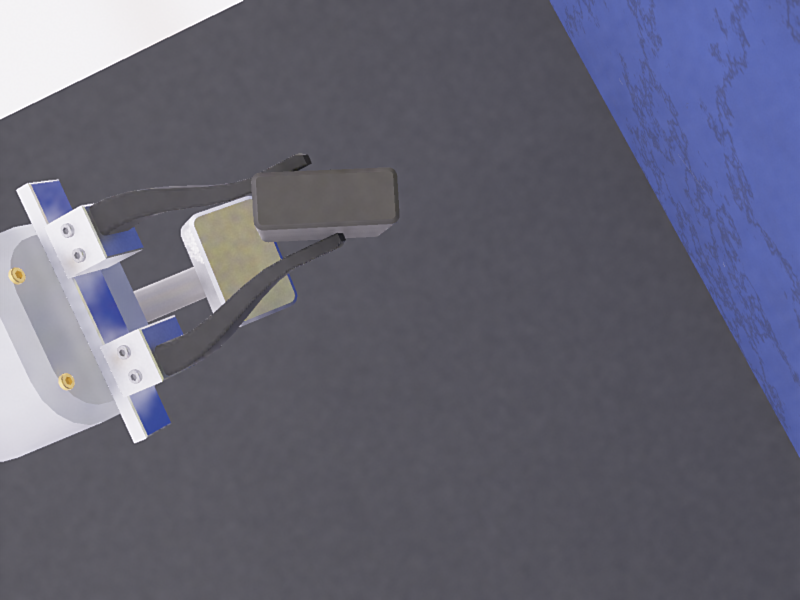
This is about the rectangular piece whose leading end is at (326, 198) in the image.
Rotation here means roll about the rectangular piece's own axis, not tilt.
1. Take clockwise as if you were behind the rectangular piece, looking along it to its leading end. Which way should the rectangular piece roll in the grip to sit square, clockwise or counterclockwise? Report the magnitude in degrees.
Clockwise, 21°
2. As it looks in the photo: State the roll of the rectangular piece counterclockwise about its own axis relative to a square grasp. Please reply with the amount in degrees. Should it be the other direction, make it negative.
-21
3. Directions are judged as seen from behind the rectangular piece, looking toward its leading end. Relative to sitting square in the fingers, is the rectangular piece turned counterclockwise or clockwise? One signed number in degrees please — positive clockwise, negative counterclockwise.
-21
